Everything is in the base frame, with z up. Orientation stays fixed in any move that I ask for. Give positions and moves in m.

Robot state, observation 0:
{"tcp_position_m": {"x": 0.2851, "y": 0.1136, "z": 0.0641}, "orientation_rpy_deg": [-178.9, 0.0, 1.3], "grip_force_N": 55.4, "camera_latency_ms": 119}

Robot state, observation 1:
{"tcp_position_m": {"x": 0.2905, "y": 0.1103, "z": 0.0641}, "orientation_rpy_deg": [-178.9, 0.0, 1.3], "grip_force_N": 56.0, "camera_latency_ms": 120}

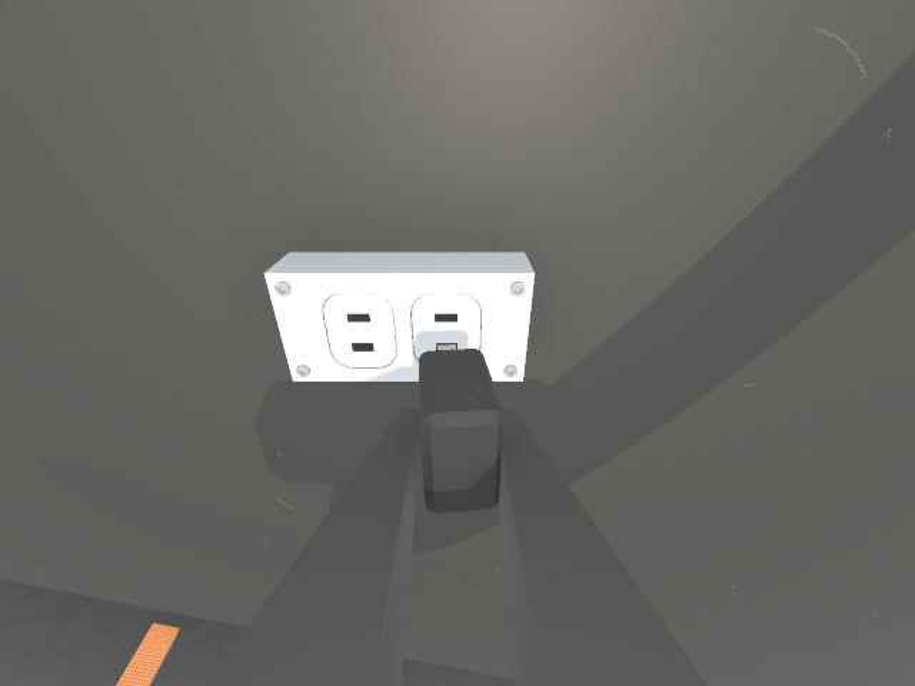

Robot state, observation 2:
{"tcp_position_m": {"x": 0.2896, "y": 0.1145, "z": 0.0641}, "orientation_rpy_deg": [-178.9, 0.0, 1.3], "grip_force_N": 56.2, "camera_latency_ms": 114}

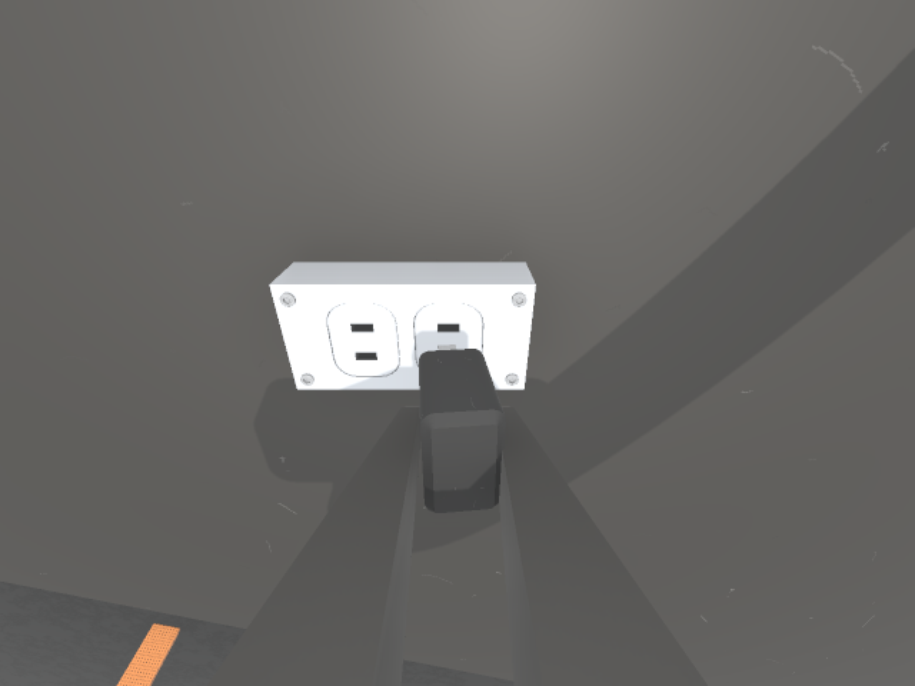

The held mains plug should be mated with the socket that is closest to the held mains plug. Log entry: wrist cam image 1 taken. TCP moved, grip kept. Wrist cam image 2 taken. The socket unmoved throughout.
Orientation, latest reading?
[-178.9, 0.0, 1.3]
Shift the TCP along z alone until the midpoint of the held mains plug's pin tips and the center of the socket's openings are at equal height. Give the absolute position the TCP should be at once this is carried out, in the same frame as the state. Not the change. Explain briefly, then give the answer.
Now at {"x": 0.2896, "y": 0.1145, "z": 0.0641}
Move by {"x": 0.0000, "y": 0.0000, "z": -0.0099}
x: 0.2896 + 0.0000 = 0.2896
y: 0.1145 + 0.0000 = 0.1145
z: 0.0641 - 0.0099 = 0.0542
Answer: {"x": 0.2896, "y": 0.1145, "z": 0.0542}
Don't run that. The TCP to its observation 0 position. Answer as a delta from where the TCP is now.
{"x": -0.0045, "y": -0.0009, "z": 0.0000}
